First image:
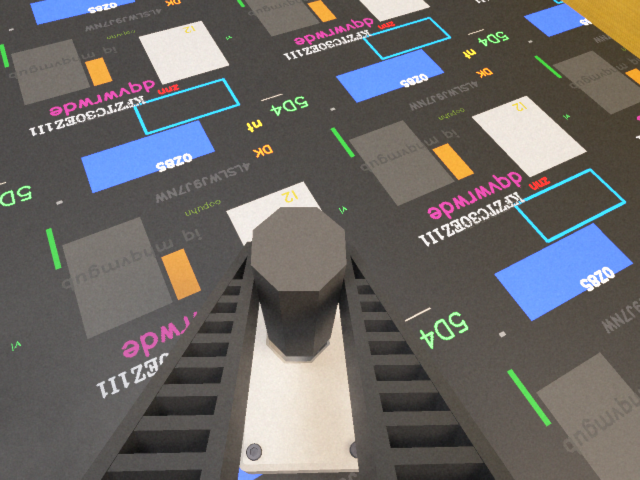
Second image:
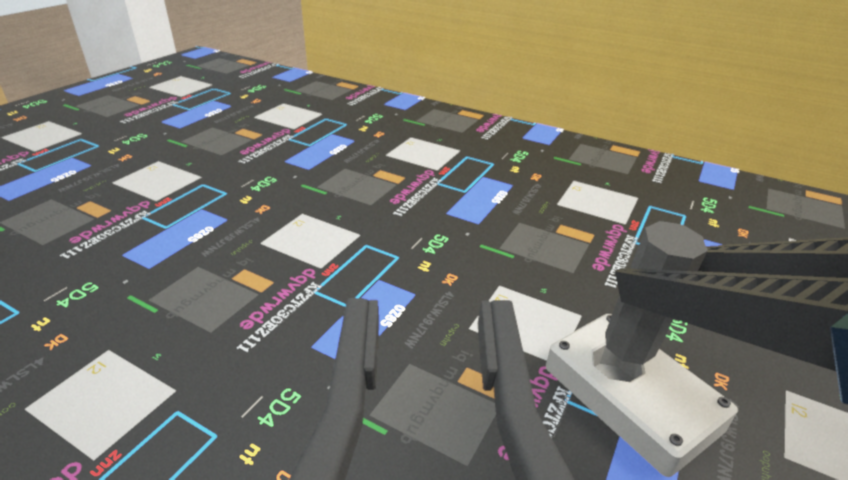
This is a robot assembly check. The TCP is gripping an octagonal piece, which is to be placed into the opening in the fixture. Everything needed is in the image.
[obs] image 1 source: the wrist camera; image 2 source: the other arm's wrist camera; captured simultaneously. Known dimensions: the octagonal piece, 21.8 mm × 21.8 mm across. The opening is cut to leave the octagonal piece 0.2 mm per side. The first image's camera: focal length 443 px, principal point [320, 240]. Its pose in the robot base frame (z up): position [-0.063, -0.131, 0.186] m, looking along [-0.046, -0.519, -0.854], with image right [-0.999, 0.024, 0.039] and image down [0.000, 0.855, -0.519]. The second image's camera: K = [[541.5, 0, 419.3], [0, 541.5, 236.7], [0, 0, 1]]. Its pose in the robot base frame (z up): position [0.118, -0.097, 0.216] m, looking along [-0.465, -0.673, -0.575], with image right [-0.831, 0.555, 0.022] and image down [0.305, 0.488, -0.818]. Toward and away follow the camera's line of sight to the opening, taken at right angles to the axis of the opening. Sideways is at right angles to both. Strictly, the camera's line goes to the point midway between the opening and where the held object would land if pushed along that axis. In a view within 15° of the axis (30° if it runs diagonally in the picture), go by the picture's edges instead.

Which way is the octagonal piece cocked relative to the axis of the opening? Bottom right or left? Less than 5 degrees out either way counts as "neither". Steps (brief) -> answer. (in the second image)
Bottom at [629, 344]
50 mm back along its center line: [665, 261]
If it were straight, that would be at [659, 257]
The difference has a component of 7.1 px right
At about 2.7 px/mm, that's 7.1 / 2.7 = 2.6 mm
Its rear end leans asin(2.6 / 50) = 3° that way, so its bottom points left
Answer: neither
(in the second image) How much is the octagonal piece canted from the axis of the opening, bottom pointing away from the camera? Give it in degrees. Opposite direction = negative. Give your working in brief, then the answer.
Bottom at [629, 344]
50 mm back along its center line: [665, 261]
If it were straight, that would be at [659, 257]
The difference has a component of 2.0 px closer to the camera
At about 1.36 px/mm, that's 2.0 / 1.36 = 1.5 mm
Its rear end leans asin(1.5 / 50) = 2° that way, so its bottom points farther from the camera
Answer: 2
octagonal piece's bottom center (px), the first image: [299, 325]
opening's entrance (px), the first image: [298, 331]
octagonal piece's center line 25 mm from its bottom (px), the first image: [299, 301]
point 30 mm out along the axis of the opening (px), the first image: [297, 300]
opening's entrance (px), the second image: [617, 361]
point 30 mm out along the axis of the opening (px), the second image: [633, 315]
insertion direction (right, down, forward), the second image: [-0.02, 0.82, 0.57]
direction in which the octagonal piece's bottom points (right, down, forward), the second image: [-0.05, 0.79, 0.62]
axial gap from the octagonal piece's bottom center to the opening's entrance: 13.1 mm
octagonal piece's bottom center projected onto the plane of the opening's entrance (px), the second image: [622, 364]
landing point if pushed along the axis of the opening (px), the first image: [299, 337]
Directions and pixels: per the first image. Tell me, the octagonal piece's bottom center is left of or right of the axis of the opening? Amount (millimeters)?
0.6 mm right
